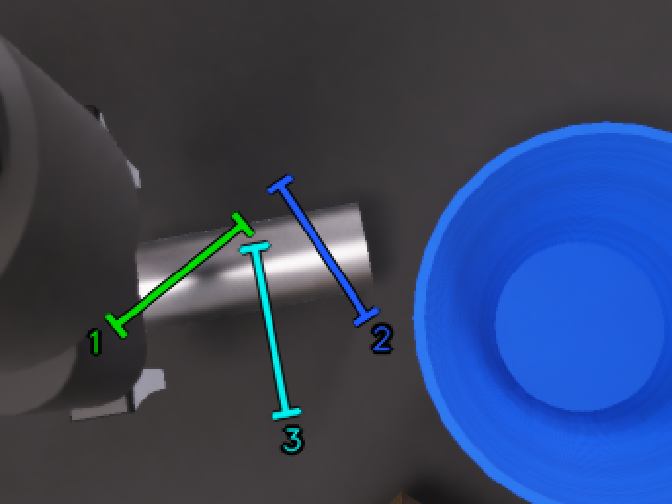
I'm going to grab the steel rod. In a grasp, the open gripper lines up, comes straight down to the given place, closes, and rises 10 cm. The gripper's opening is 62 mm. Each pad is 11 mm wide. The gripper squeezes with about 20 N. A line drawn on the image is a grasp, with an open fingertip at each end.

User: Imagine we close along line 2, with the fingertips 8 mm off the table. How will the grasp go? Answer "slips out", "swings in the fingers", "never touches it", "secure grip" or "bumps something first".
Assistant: swings in the fingers
